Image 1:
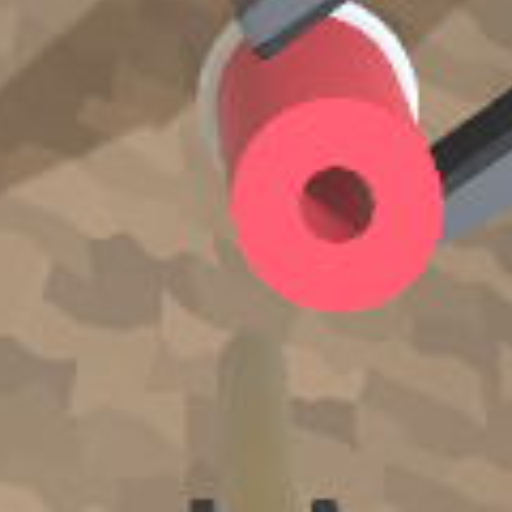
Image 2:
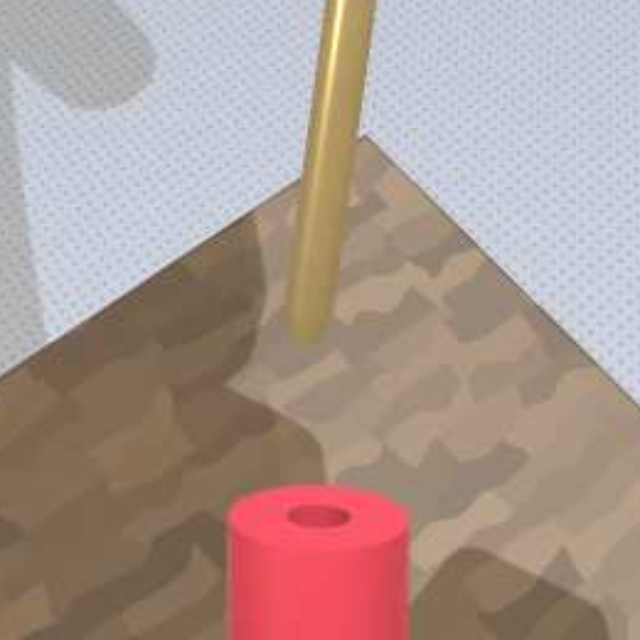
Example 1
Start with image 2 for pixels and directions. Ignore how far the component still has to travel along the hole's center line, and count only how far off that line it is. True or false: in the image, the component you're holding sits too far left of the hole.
True

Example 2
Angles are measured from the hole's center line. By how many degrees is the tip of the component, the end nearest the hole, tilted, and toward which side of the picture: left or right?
8° to the left

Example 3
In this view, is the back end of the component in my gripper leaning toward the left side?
No

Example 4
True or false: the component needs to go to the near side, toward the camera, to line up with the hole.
True

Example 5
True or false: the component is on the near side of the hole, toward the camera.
False

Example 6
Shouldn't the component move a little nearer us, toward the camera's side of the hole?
Yes

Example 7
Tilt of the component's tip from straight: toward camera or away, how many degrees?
Away, 2°
